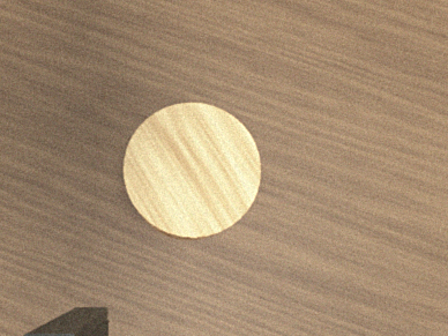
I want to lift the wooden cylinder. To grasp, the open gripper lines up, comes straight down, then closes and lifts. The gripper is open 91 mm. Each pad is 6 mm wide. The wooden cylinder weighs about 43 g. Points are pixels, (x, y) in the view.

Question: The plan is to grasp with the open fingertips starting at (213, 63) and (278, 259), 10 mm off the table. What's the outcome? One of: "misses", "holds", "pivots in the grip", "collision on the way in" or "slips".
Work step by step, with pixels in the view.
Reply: Way in: clear.
The fingers overlap it by 24 mm from their tips.
They meet a corner or a slope.
That's too steep for friction to hold.
Answer: slips
